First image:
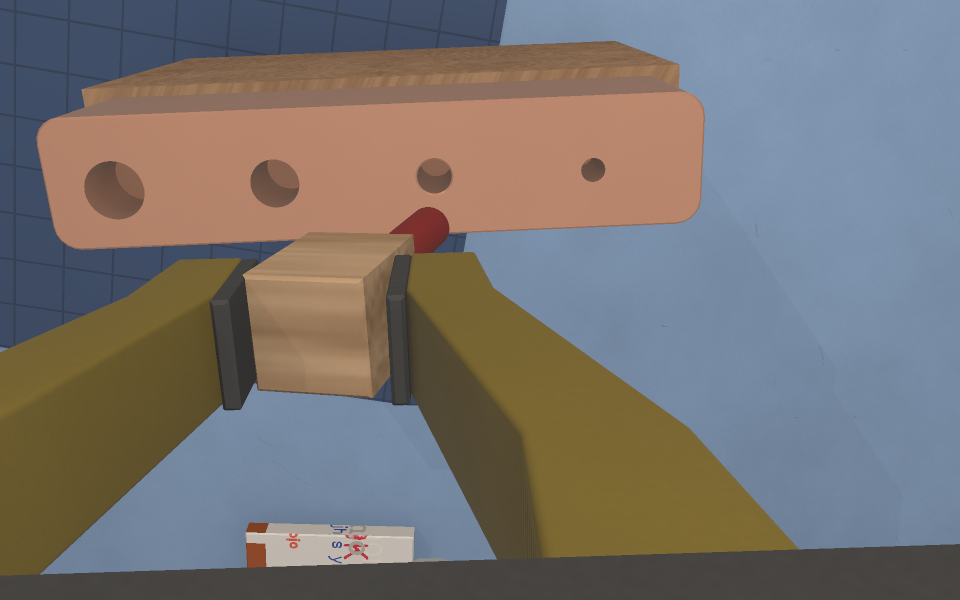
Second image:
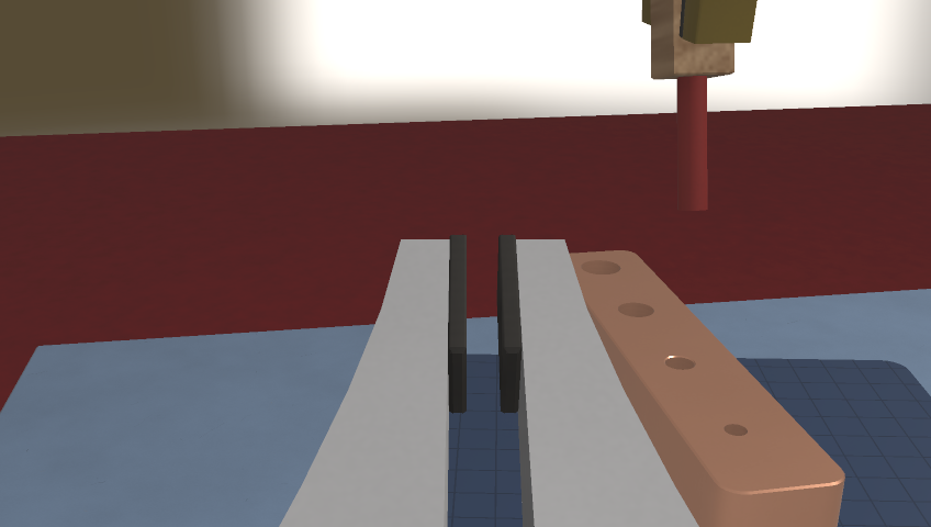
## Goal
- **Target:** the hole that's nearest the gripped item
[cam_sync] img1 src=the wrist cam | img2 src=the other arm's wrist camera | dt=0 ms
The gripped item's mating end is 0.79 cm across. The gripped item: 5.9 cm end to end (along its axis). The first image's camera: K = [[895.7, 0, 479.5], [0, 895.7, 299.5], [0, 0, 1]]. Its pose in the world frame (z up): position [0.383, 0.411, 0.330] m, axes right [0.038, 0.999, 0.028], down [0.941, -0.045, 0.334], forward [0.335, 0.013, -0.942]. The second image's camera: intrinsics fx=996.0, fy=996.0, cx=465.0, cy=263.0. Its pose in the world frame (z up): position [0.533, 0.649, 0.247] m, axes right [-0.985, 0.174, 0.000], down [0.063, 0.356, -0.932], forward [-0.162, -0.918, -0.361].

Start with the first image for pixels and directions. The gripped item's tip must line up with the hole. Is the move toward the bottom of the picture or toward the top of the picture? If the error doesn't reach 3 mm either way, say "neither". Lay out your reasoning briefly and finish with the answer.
Tip at (429,227), hole at (434,176)
Gap along the axis ≈ 46.6 mm
Pushed straight in, it lands at (434,177)
Its miss has a component of 0.6 px toward the bottom of the picture
Scale that way ≈ 4.1 px/mm
Offset = 0.6 / 4.1 = 0.1 mm
Answer: neither
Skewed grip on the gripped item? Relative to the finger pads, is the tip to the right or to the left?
Right
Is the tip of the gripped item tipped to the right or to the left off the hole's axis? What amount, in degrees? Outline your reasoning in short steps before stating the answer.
Tip at (429,227)
50 mm back along its center line: (331,315)
If it were straight, that would be at (420,319)
The difference has a component of 89.3 px to the left
At about 7.14 px/mm, that's 89.3 / 7.14 = 12.5 mm
Its tail end leans asin(12.5 / 50) = 14° that way, so its tip points to the right
Answer: Right, 14°
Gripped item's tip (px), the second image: (692,209)
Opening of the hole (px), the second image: (679,362)
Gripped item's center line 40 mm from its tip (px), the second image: (691,61)
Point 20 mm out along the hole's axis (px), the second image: (685,299)
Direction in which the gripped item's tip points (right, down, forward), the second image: [0.03, 0.99, 0.12]
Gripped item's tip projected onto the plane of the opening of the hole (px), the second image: (679,362)
